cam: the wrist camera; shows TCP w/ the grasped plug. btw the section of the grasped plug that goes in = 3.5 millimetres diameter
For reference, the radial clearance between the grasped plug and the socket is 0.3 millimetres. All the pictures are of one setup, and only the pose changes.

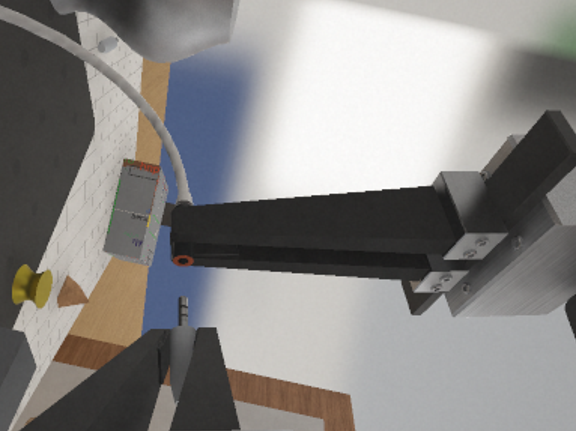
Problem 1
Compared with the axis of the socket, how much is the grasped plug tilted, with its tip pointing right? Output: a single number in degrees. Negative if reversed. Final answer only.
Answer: -2
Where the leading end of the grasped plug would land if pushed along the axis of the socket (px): (183, 264)
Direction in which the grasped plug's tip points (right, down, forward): [-0.05, -0.84, 0.55]

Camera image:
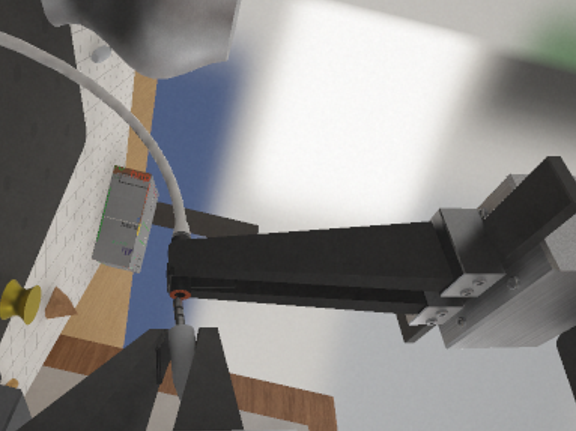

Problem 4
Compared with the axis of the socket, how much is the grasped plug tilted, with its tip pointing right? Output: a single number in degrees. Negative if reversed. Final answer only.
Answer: -7
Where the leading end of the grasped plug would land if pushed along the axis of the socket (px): (177, 295)
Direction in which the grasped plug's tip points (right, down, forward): [-0.14, -0.79, 0.60]

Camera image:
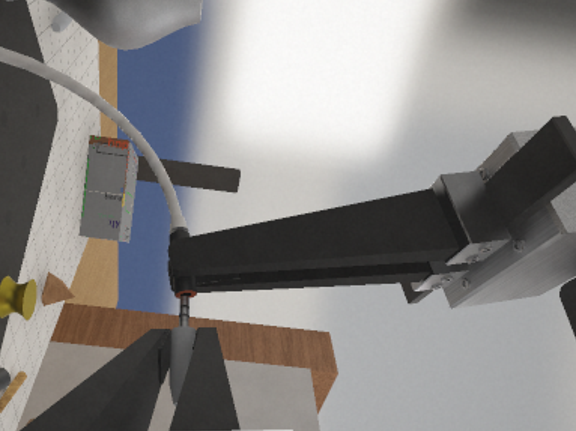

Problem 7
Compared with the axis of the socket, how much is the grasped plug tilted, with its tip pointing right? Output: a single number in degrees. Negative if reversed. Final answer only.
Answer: 6
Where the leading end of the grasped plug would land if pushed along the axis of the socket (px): (184, 295)
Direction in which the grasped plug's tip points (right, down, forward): [-0.02, -0.86, 0.51]

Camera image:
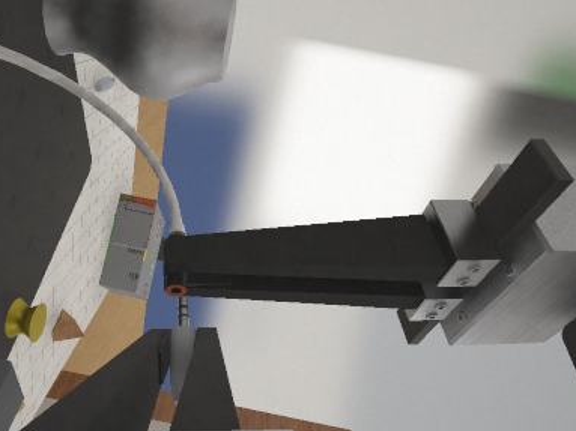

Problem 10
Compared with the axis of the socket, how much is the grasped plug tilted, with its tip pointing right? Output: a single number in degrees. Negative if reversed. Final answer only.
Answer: -1
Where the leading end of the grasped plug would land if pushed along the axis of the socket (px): (183, 287)
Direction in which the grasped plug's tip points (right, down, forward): [-0.04, -0.83, 0.56]

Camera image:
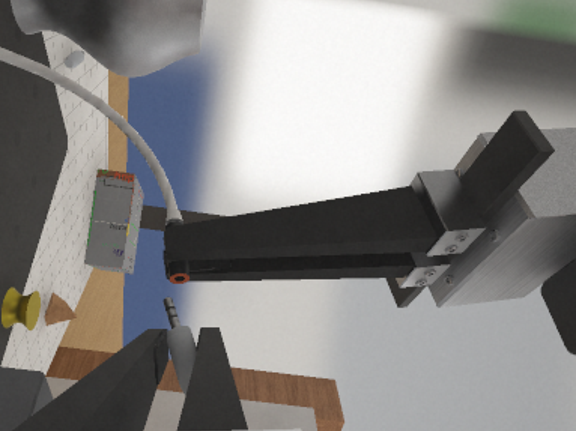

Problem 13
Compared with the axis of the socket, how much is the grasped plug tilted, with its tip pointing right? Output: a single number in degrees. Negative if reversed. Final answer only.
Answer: -11
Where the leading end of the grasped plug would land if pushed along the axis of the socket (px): (165, 273)
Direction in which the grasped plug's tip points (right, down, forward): [-0.31, -0.82, 0.48]

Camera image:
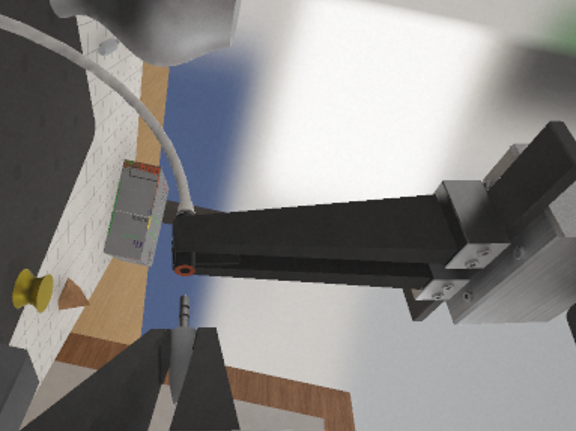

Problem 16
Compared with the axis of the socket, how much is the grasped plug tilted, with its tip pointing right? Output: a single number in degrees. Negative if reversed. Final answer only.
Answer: 0
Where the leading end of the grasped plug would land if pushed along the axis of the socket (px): (184, 270)
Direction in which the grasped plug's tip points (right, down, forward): [-0.02, -0.86, 0.51]

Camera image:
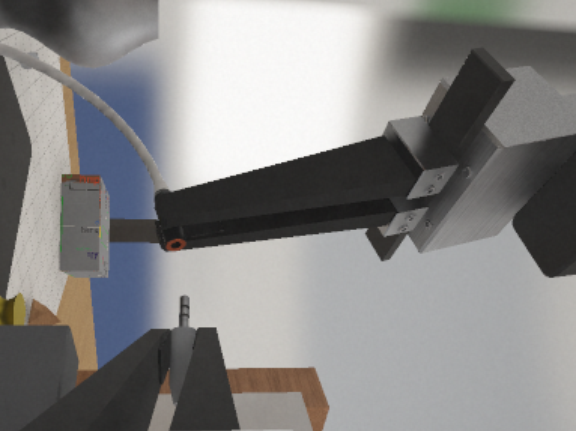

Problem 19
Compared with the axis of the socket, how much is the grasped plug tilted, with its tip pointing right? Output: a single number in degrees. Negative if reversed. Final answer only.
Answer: 13
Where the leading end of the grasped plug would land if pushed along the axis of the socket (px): (171, 246)
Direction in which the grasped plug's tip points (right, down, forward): [-0.02, -0.86, 0.51]
